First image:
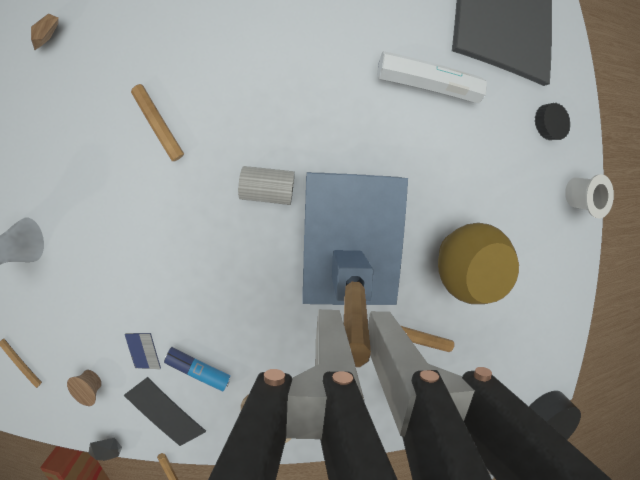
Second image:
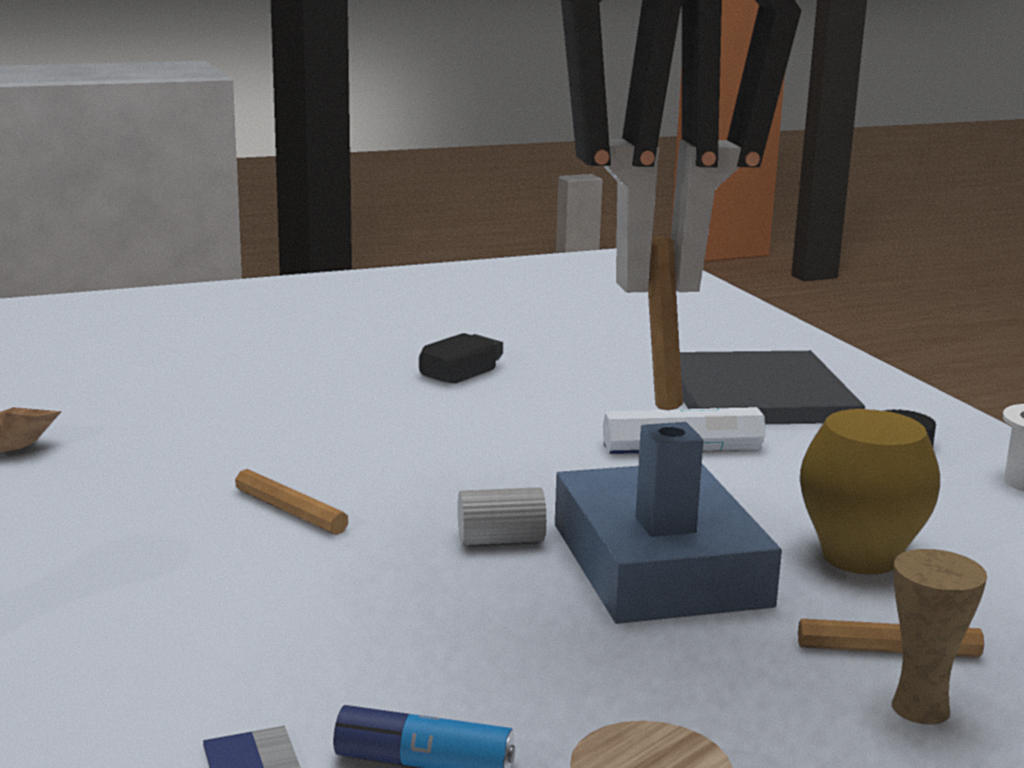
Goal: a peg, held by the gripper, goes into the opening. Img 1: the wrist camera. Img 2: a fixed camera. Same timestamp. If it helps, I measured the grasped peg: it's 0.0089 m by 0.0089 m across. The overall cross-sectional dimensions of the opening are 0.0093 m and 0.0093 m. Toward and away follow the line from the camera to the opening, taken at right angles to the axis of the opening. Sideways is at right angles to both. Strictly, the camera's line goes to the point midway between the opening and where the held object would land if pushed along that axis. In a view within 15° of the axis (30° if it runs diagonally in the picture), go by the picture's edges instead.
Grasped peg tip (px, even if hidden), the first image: (354, 290)
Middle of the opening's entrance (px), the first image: (355, 285)
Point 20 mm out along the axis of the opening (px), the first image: (360, 300)
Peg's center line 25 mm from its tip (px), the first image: (355, 311)
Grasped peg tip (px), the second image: (669, 405)
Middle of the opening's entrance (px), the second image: (671, 431)
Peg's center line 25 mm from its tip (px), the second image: (664, 338)
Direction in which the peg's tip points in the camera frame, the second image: [0.10, 0.93, 0.36]
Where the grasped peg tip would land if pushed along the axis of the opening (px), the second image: (667, 431)
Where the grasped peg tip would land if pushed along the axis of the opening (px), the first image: (352, 283)

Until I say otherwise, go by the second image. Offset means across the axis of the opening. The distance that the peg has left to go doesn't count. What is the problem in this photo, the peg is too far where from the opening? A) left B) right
A

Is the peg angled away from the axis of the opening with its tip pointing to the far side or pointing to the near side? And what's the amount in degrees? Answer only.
Far side, 2°

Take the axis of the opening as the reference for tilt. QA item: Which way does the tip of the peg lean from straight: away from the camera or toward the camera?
The tip leans 2° away from the camera.

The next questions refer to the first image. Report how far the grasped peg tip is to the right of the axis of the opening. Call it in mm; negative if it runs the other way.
-1.1

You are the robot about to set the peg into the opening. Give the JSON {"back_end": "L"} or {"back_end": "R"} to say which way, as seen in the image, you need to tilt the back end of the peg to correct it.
{"back_end": "R"}

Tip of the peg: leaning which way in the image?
Right

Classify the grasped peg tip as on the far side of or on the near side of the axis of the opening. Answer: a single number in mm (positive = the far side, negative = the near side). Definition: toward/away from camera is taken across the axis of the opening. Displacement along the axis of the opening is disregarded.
-1.2

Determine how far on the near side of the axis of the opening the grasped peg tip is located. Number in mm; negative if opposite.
1.2
